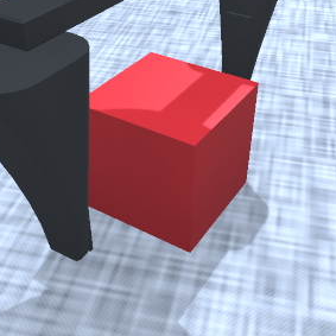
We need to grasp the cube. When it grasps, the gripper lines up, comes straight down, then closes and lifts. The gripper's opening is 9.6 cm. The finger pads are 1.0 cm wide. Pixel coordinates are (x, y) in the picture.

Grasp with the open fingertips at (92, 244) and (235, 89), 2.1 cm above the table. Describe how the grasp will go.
It's held firmly, and lifts cleanly.
